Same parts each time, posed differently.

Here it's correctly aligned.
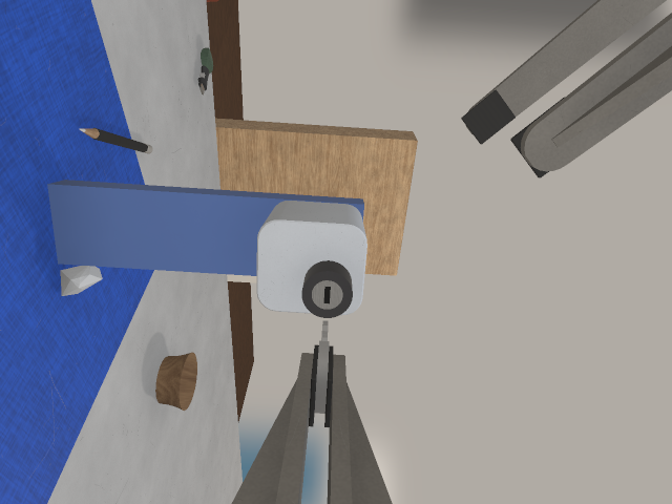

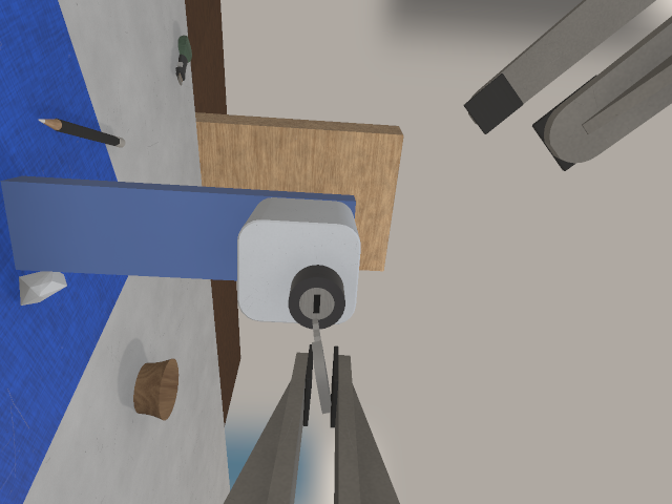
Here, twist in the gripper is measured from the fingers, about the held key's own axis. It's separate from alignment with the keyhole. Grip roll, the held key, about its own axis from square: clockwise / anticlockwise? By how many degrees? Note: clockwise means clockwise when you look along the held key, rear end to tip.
11.6° anticlockwise
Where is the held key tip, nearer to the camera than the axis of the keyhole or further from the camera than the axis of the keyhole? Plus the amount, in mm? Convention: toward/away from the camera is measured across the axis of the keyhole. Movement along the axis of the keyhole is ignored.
3.8 mm further
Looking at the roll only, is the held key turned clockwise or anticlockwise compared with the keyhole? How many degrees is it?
11.7° anticlockwise
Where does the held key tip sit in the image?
[315, 321]
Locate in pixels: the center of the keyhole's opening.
[316, 303]
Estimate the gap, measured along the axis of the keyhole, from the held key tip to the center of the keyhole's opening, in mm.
7.1

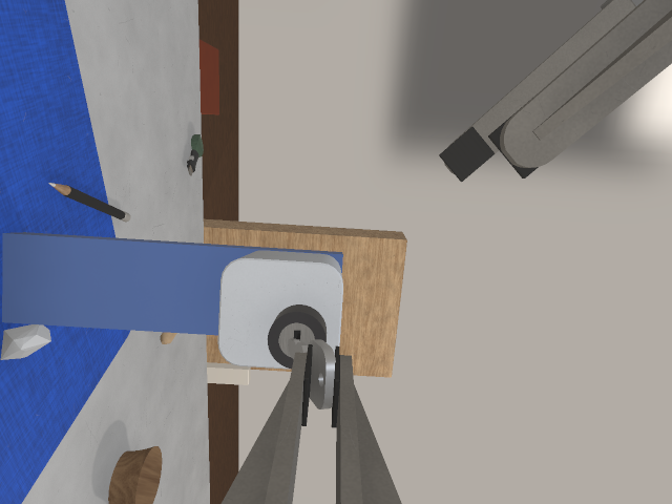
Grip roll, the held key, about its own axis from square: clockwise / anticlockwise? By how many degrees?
0.2° anticlockwise
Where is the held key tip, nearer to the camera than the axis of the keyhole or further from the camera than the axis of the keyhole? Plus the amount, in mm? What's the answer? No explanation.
0.9 mm further
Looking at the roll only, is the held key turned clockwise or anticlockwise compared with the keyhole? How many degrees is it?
0.0°
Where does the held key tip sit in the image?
[290, 342]
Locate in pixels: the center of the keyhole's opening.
[296, 340]
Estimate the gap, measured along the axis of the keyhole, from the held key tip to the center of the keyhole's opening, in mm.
1.4

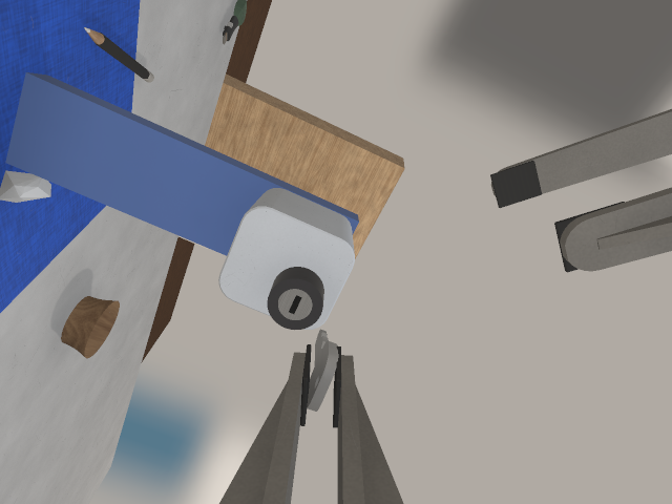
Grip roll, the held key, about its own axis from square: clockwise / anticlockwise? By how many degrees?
18.6° clockwise
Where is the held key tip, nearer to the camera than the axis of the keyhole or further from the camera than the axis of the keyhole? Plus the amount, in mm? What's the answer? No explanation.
5.0 mm further
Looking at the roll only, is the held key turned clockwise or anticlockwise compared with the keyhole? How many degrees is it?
2.1° anticlockwise
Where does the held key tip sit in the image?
[321, 332]
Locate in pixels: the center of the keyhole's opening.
[295, 304]
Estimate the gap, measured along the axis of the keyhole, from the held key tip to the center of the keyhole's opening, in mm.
10.4

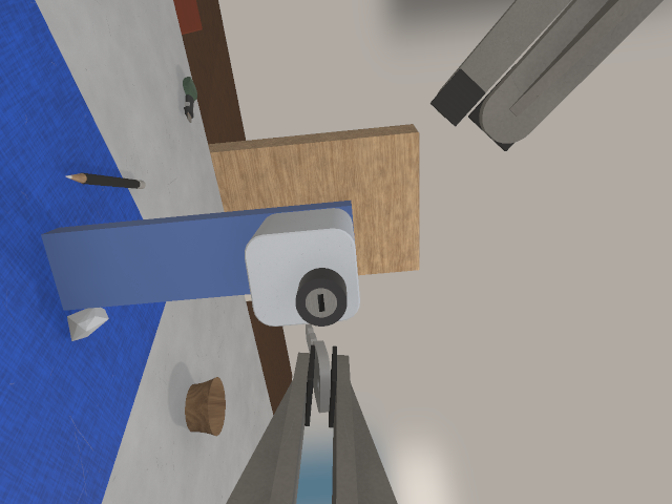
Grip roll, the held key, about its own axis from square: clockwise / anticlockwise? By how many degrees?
3.6° anticlockwise
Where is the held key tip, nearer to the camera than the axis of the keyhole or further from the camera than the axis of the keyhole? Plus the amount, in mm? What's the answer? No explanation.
0.0 mm
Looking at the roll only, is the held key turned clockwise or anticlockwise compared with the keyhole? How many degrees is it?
5.8° clockwise
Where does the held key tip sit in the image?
[308, 327]
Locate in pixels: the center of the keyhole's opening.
[321, 302]
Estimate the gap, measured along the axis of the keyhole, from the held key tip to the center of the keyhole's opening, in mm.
23.7

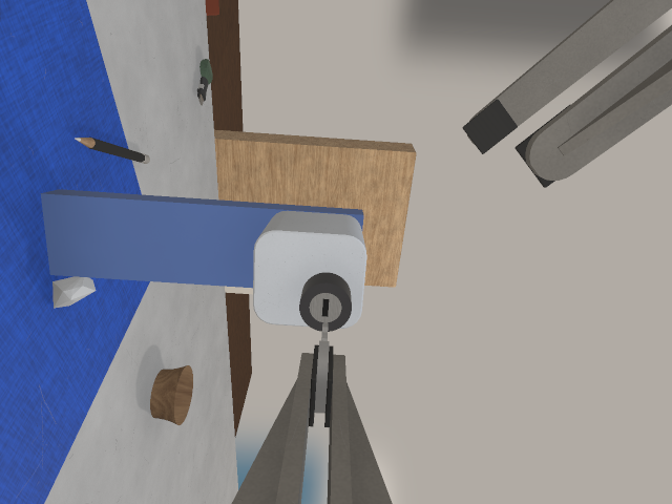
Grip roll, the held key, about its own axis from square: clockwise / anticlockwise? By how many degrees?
0.0°
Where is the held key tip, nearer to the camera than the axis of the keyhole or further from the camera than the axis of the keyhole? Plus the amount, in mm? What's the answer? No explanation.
1.6 mm nearer
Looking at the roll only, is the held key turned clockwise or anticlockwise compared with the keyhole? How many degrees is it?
0.2° anticlockwise
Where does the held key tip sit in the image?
[325, 325]
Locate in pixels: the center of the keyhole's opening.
[325, 307]
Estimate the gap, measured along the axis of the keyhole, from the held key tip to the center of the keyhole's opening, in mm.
20.3

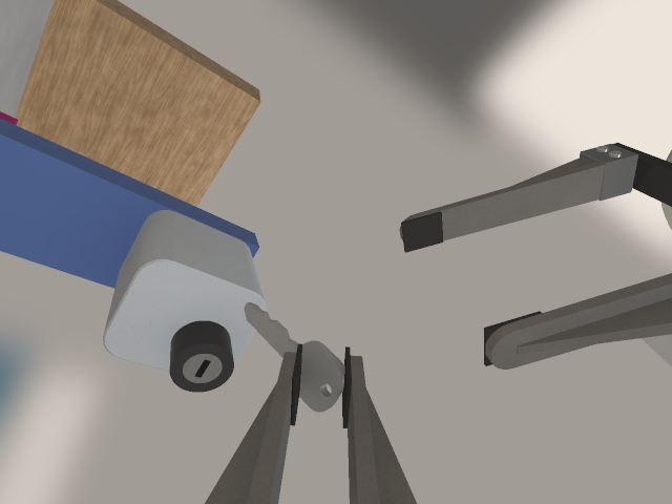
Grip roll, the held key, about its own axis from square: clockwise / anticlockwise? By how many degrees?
34.4° clockwise
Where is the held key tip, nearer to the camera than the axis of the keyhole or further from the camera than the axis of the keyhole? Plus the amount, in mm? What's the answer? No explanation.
24.9 mm nearer
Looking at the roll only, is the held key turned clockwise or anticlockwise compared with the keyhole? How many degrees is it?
8.4° anticlockwise
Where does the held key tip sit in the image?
[247, 305]
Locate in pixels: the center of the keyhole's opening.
[202, 368]
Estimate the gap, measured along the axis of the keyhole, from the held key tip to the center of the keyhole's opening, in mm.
1.3

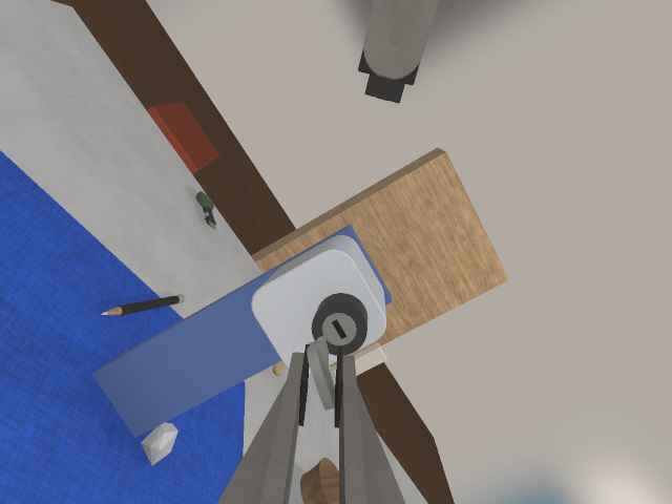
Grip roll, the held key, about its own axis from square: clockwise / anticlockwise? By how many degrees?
22.0° anticlockwise
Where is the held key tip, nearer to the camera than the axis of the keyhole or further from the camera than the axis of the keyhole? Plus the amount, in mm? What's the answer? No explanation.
2.5 mm further
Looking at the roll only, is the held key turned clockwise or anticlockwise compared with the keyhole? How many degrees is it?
11.8° clockwise
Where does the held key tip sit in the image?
[322, 339]
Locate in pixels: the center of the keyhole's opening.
[339, 329]
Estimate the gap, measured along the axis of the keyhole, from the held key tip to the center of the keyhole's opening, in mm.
8.6
